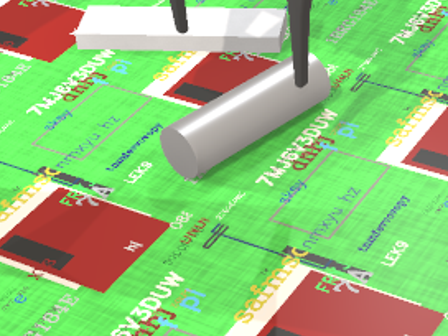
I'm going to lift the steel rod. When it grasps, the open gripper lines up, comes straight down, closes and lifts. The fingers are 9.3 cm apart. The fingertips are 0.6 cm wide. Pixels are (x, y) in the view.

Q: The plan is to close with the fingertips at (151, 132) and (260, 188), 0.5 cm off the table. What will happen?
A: It swings in the fingers, since they grip too far from its center of mass.
